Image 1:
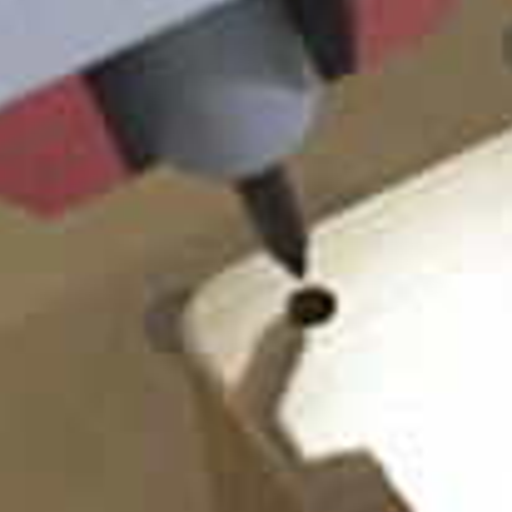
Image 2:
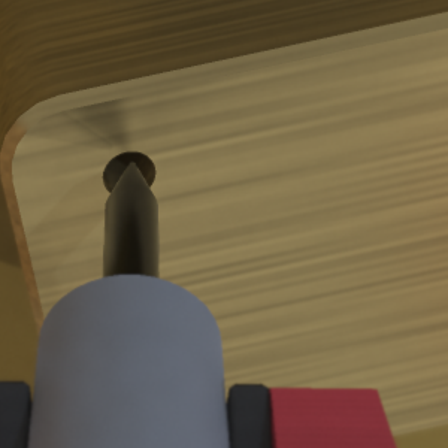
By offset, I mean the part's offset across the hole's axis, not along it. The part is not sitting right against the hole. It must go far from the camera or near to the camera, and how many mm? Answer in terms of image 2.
Far from the camera, by 1.6 mm.

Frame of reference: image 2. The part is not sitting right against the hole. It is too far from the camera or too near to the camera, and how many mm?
Too near to the camera, by 1.6 mm.

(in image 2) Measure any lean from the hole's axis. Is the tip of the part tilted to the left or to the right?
The tip is tilted to the right.

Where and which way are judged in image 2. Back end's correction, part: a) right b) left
a

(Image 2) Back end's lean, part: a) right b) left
b
